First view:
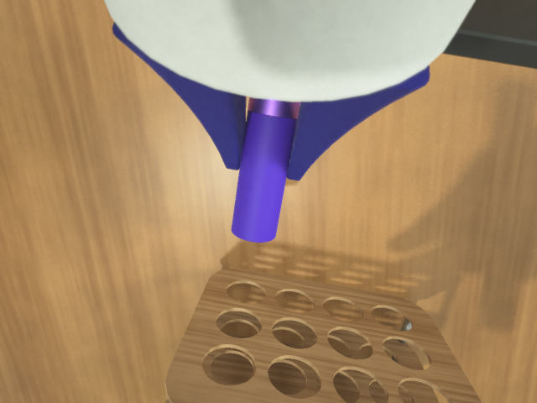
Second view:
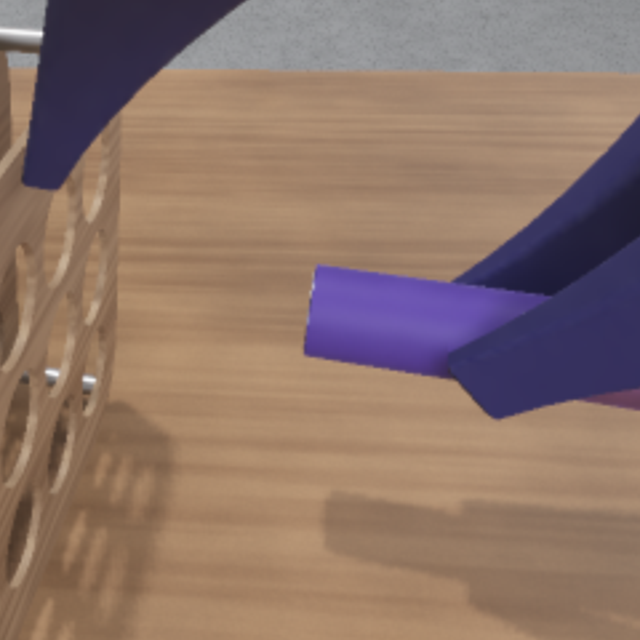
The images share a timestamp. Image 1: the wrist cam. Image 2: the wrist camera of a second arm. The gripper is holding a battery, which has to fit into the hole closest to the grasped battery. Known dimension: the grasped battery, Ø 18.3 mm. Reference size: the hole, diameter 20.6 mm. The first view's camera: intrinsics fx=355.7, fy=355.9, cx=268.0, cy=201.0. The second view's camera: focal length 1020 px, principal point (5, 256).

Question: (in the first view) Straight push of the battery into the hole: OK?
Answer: Yes. It's lined up and straight, so push it straight in.
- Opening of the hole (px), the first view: (239, 322)
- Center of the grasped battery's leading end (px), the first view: (253, 233)
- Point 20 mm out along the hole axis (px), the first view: (245, 283)
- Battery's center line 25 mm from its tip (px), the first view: (262, 173)
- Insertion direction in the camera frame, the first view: [-0.16, 0.94, 0.31]
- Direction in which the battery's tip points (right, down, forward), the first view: [-0.16, 0.94, 0.31]
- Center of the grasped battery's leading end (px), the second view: (308, 309)
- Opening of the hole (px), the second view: (95, 277)
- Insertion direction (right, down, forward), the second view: [-0.94, -0.14, 0.30]
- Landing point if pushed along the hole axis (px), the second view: (95, 277)
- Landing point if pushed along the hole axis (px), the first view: (239, 321)

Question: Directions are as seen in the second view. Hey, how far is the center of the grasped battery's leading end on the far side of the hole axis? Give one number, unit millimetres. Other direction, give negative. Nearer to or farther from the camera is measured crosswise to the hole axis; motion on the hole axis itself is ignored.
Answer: 0.1
